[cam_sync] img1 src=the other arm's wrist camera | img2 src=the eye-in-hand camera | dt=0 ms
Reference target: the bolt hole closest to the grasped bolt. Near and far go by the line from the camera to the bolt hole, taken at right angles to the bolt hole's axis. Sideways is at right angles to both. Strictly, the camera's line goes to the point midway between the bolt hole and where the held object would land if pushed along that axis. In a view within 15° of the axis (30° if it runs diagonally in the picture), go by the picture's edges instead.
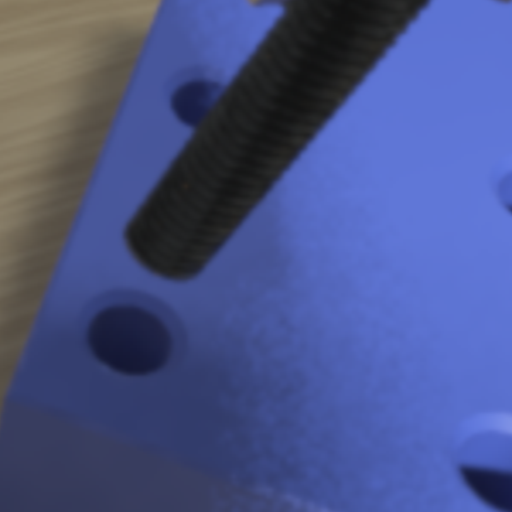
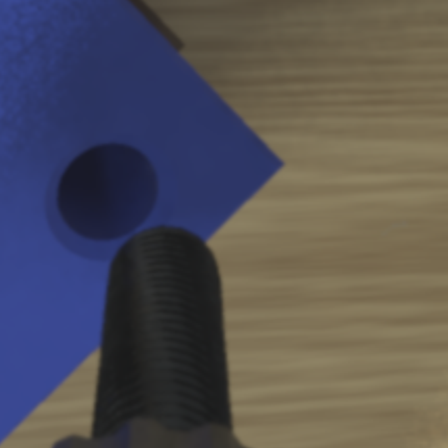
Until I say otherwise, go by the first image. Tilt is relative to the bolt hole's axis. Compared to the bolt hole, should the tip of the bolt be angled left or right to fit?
Right.
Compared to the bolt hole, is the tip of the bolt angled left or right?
Left.
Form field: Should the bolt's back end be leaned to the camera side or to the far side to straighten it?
The back end should be leaned 10.6° to the camera side.
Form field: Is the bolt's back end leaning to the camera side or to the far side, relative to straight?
The back end leans 10.6° to the far side.
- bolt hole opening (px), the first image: [131, 333]
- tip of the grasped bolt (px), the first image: [162, 248]
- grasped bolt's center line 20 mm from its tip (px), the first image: [238, 152]
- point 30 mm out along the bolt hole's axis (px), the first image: [173, 216]
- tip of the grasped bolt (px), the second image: [164, 276]
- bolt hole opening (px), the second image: [111, 198]
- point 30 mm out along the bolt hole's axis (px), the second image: [185, 308]
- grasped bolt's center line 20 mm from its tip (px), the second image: [163, 361]
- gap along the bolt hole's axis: 22.4 mm
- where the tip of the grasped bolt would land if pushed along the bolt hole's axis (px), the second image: [111, 197]
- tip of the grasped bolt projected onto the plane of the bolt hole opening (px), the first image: [131, 333]
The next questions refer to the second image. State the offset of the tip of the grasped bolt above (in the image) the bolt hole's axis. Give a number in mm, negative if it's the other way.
0.0
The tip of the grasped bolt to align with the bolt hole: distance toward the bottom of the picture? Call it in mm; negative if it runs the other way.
0.0
